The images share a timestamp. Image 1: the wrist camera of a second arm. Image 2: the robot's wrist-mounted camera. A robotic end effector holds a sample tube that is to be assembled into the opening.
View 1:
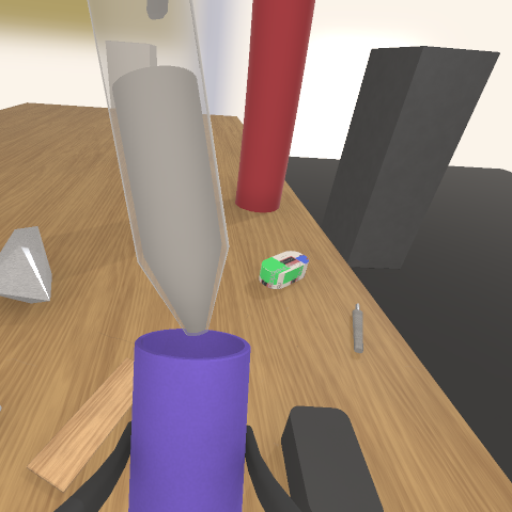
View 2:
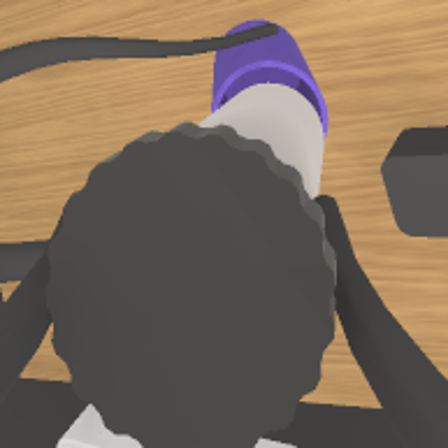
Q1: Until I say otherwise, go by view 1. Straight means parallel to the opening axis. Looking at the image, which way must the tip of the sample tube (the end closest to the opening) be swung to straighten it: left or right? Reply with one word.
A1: left

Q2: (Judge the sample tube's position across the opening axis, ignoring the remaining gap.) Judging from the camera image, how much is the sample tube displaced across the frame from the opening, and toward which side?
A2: 1.0 mm toward the right

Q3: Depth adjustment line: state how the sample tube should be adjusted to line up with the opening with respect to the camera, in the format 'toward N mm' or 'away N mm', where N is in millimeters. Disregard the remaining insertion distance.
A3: toward 2.2 mm

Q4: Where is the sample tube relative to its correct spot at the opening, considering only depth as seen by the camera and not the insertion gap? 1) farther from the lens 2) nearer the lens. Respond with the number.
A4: 1

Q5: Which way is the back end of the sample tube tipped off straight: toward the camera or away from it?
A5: The back end is tipped toward the camera.

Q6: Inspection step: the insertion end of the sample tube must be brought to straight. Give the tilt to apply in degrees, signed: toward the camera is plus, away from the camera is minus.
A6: 6°

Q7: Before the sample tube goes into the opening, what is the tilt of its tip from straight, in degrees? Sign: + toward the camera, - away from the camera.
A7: -6°
